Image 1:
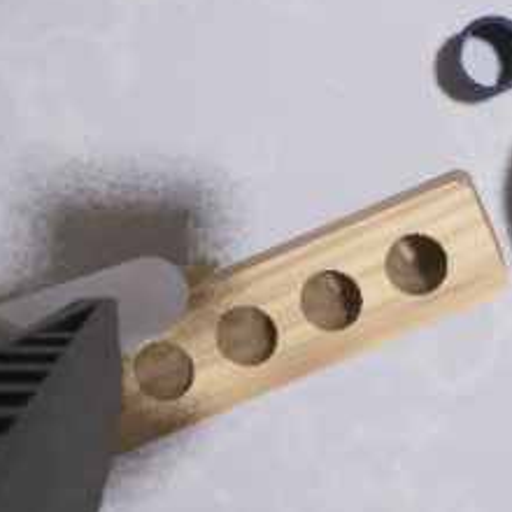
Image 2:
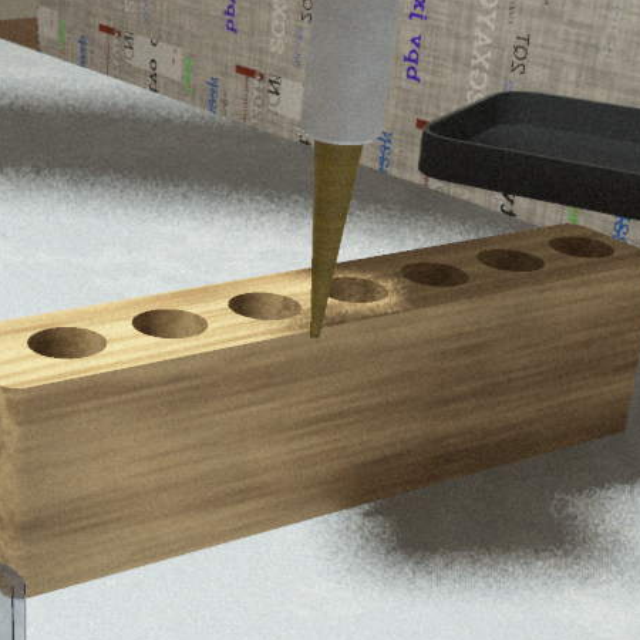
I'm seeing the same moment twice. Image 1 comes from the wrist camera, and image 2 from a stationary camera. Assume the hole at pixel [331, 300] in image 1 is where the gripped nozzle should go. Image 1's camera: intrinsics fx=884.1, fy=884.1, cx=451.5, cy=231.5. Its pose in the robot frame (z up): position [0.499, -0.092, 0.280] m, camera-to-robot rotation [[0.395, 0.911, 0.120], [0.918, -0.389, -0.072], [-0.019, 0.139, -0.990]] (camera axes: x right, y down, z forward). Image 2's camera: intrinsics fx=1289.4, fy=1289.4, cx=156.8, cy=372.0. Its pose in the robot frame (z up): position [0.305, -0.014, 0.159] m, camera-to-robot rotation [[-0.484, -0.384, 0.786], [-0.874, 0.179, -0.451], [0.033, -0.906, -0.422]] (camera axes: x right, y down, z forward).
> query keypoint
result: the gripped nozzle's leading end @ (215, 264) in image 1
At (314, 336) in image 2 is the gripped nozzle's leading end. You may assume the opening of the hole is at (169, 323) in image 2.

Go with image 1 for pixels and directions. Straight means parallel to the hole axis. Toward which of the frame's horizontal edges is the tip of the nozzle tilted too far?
Toward the bottom edge
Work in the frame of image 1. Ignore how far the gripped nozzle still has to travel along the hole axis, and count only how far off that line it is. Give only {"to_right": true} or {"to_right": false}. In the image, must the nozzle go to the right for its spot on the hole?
{"to_right": true}
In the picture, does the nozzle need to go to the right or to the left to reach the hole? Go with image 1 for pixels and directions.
It needs to go to the right.
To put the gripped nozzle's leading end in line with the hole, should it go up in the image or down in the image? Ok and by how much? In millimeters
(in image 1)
down, 9.8 mm
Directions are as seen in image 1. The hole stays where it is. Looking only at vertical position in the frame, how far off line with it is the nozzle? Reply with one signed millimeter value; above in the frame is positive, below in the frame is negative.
+9.8 mm
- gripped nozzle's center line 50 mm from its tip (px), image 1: (143, 297)
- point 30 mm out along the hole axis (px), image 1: (311, 328)
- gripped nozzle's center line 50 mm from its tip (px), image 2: (342, 108)
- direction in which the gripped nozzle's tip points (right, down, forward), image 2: [-0.06, 0.89, 0.45]
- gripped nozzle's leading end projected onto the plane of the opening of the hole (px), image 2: (314, 339)
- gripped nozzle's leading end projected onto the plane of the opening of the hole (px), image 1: (216, 264)
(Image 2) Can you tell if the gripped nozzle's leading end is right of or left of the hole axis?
right
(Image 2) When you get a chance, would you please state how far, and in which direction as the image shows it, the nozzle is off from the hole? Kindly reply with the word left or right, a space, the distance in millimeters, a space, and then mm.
right 31.6 mm
